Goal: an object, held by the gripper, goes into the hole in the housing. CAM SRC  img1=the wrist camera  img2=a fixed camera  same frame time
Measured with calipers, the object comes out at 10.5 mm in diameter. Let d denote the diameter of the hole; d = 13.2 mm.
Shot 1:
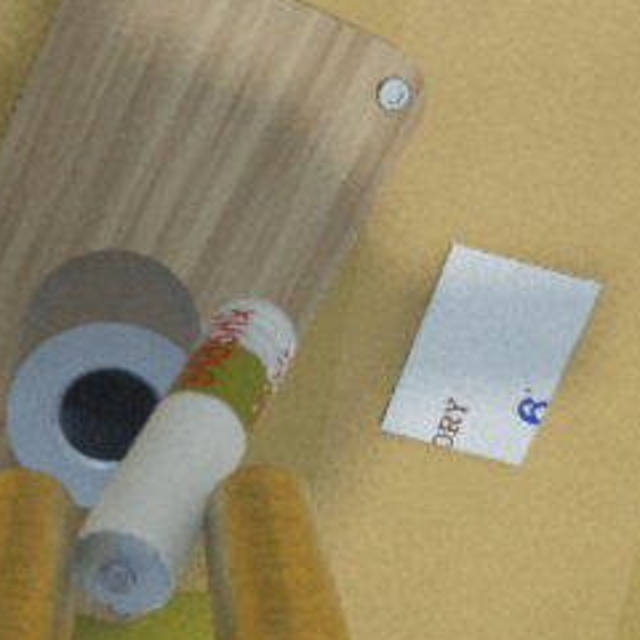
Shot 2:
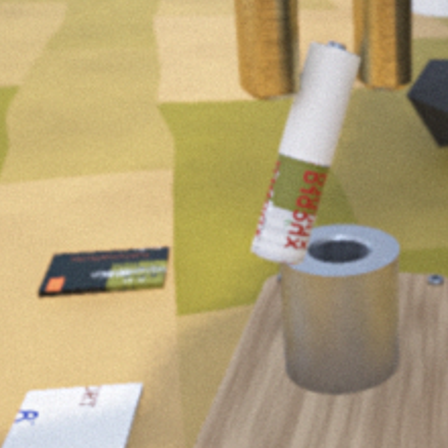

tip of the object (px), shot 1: (254, 333)
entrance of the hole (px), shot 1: (109, 419)
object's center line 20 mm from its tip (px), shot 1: (200, 428)
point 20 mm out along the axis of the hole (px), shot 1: (106, 491)
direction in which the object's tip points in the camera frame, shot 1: [0.37, -0.55, 0.75]
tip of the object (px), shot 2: (276, 257)
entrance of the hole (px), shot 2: (340, 248)
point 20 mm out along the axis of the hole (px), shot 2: (338, 167)
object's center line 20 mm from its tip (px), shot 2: (303, 163)
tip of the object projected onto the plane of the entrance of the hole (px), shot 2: (278, 291)
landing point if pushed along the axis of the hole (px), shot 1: (248, 311)
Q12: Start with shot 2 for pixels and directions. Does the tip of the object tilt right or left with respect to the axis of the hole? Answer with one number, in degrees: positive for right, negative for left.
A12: -17.3
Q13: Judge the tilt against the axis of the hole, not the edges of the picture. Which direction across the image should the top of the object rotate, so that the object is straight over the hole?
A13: Left
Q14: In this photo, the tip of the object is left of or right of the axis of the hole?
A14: left
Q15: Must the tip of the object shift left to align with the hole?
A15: no
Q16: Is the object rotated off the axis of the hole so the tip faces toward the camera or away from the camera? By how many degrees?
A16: 16.8 degrees toward
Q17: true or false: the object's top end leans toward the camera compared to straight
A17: false
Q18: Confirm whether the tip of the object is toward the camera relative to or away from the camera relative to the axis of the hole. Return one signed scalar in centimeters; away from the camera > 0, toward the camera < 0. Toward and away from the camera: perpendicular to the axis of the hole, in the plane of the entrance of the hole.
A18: -1.88
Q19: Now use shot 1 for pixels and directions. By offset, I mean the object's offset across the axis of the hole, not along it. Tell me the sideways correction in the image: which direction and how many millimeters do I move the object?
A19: Left, 18.8 mm
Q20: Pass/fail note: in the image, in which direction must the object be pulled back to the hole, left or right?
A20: Left
